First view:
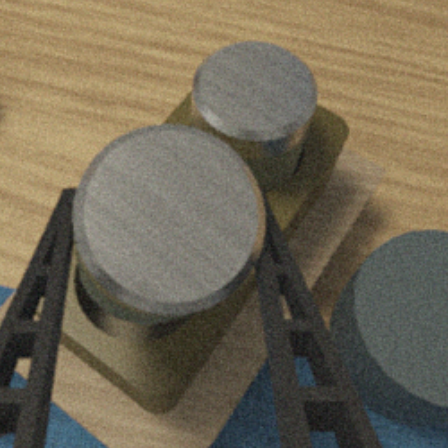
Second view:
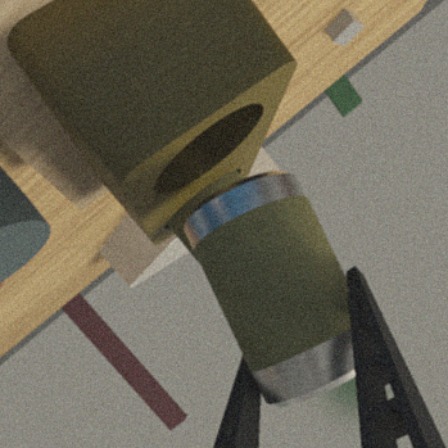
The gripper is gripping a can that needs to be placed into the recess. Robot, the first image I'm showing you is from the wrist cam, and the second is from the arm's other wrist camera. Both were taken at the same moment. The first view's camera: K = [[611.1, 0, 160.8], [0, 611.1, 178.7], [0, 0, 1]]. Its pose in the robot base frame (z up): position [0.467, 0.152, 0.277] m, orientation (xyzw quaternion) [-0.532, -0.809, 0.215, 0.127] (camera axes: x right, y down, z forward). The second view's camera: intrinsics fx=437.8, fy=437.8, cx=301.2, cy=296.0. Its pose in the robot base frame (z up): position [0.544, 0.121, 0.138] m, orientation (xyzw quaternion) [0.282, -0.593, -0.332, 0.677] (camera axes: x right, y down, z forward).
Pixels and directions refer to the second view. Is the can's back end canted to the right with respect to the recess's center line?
no
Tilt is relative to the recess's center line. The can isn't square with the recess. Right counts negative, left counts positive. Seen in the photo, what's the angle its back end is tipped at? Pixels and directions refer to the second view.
13°
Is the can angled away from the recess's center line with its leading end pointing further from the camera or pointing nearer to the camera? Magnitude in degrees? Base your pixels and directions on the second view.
10° further
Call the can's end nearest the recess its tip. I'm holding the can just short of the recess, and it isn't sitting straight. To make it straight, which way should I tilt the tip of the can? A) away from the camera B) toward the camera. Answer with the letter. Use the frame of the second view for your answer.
B
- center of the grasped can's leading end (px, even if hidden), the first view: [143, 256]
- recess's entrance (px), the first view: [139, 276]
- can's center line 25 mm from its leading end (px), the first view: [153, 242]
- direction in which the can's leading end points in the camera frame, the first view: [-0.12, 0.26, 0.96]
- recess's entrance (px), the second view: [209, 151]
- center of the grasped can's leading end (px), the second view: [239, 199]
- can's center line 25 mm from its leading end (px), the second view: [276, 277]
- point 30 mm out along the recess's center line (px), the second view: [276, 236]
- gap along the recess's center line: 15 mm
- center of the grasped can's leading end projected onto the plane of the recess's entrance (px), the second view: [205, 156]
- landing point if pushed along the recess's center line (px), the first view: [146, 276]
